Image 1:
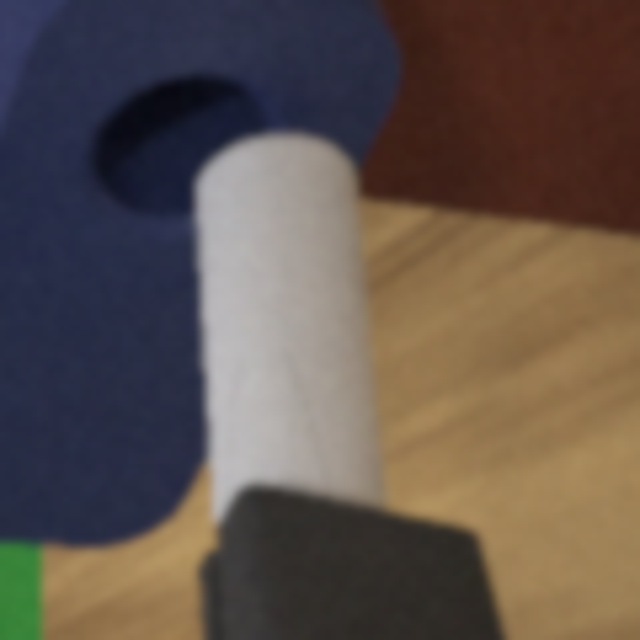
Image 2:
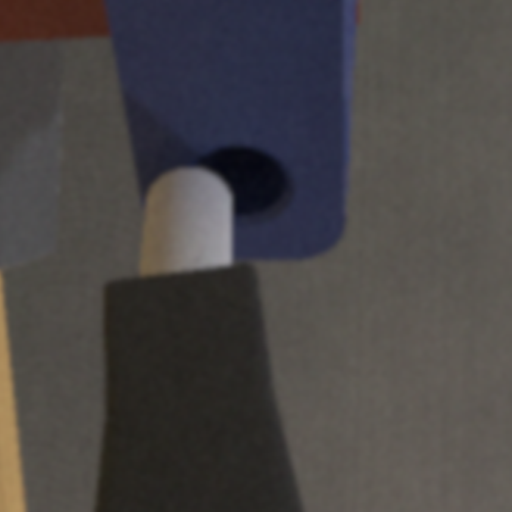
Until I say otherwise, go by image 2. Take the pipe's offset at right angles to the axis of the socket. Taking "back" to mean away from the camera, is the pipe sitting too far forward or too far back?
too far back

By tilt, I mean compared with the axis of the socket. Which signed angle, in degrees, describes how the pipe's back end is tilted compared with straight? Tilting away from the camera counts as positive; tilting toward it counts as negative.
-12°

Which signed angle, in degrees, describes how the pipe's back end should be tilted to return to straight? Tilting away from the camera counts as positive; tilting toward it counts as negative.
+12°

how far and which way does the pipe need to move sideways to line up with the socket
5 mm right

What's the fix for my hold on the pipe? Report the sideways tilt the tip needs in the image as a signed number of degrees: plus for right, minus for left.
4°

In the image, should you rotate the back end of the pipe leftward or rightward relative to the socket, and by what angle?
Leftward, 4°
